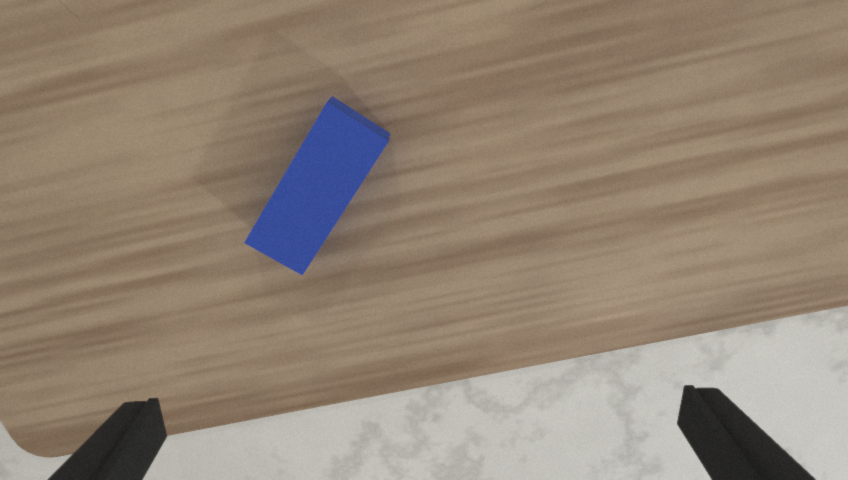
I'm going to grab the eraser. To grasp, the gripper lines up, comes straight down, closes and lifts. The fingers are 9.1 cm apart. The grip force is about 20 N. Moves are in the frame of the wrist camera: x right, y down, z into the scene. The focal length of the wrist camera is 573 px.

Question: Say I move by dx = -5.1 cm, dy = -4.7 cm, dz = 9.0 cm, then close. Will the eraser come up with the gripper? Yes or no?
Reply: Yes
